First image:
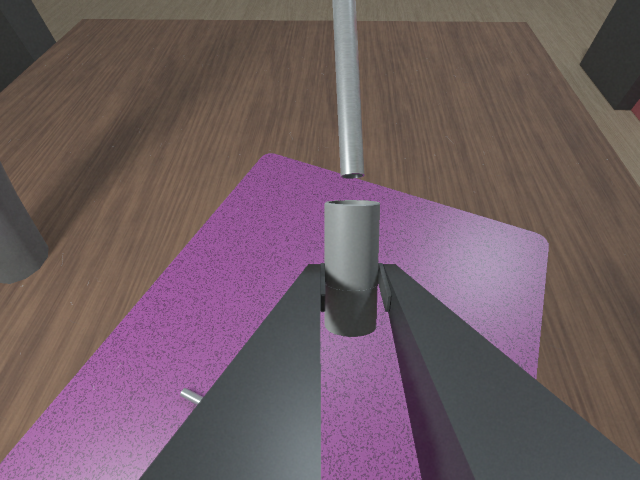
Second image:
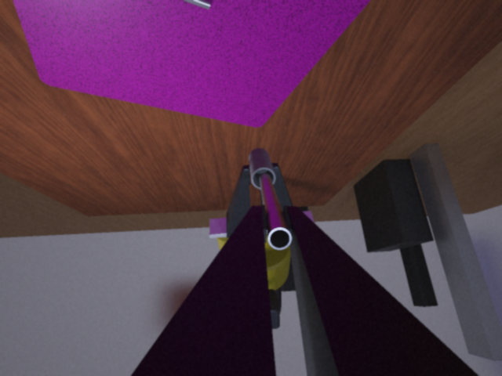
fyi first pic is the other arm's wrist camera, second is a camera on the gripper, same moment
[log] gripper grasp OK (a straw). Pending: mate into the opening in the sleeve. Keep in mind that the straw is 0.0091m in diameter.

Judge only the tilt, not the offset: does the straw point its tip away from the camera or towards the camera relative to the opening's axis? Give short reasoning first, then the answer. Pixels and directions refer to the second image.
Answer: Tip at (265, 179)
50 mm back along its center line: (268, 195)
If it were straight, that would be at (272, 212)
The difference has a component of 16.7 px towards the camera
At about 1.34 px/mm, that's 16.7 / 1.34 = 12.5 mm
Its tail end leans asin(12.5 / 50) = 14° that way, so its tip points away from the camera
=> away

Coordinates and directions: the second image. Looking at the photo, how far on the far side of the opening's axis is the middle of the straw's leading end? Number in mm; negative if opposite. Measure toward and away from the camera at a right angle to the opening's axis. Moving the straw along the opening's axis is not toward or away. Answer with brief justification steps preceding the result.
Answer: The second image: tip at (265, 179), opening at (263, 178)
The first image: tip at (352, 176), opening at (352, 202)
Let g be the gap along the axis, d the offset away from the second image's camera, and s the offset to the right in the second image
s ≈ 1.1 mm
In the second image it looks 0.4 mm out along the axis: 0.44 g + 0.9 d = 0.4
In the first image it looks 9.9 mm out along the axis: 1.0 g - 0.08 d + 0.02 s = 9.9
Solving: g = 9.5 mm, d = -4.2 mm
=> -4.2

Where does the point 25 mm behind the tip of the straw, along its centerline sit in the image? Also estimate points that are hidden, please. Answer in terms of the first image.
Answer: (349, 111)

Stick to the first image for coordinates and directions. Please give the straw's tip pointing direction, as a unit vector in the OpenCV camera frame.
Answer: [0.04, 1.00, -0.06]

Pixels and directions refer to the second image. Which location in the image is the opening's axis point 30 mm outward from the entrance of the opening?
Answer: (267, 196)

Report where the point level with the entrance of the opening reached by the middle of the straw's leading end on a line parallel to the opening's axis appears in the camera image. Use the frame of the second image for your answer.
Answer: (263, 174)

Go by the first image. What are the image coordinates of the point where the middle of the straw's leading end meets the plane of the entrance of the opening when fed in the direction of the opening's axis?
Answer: (352, 201)

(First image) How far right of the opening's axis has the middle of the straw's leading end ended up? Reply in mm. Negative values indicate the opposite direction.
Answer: 0.0
